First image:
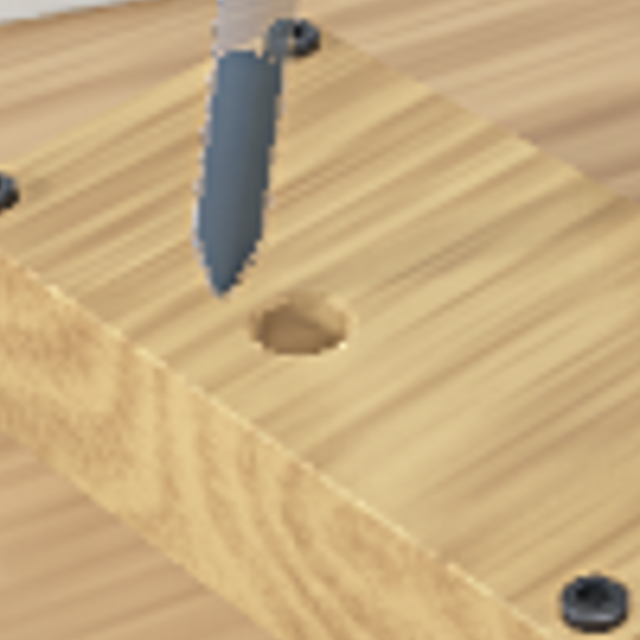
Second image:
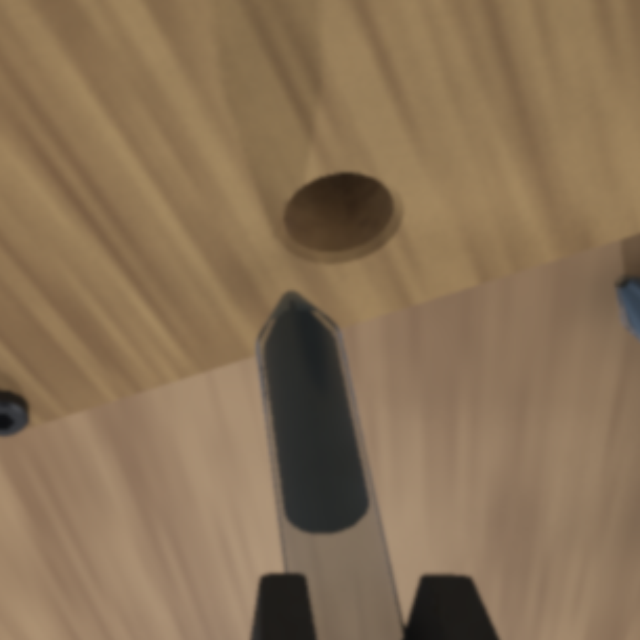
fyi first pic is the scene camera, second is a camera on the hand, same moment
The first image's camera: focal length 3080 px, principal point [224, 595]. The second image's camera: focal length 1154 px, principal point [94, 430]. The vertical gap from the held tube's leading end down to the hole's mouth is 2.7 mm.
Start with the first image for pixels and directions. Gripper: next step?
Tilt the held tube's tail end 11° to the left and 2° toward the viewer, pivoting on its tip. Shift the held tube 8.4 mm to the right and 2.6 mm toward the viewer. Then guide it straight in.
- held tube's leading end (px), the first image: [220, 295]
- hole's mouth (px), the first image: [301, 322]
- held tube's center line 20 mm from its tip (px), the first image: [241, 136]
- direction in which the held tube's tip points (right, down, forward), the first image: [-0.11, 0.77, 0.62]
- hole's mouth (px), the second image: [339, 219]
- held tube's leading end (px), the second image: [290, 298]
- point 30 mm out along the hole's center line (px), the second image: [382, 486]
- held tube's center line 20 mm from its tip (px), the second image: [314, 437]
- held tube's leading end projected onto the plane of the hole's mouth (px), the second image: [288, 278]
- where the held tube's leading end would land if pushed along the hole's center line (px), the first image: [222, 316]

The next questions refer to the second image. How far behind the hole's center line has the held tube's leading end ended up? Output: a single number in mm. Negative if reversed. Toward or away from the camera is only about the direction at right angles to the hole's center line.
6.9
